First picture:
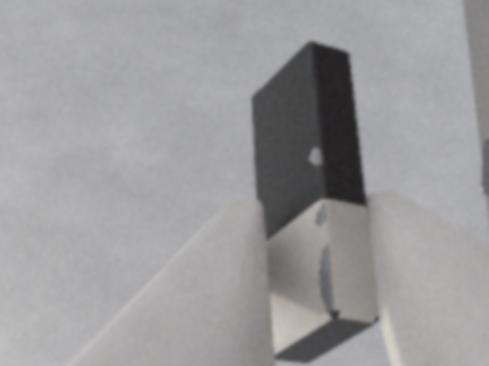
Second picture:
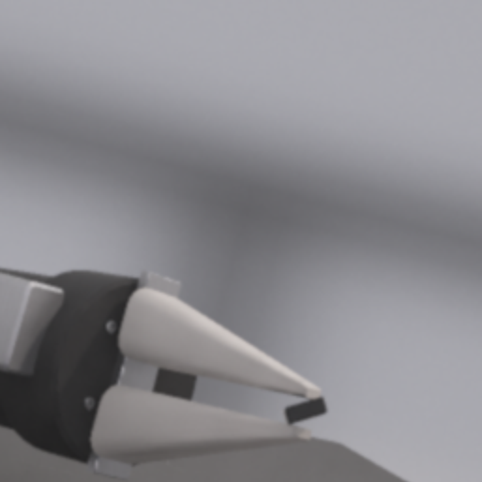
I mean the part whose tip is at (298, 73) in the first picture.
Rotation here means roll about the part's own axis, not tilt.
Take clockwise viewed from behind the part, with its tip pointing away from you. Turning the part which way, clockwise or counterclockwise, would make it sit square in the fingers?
counterclockwise
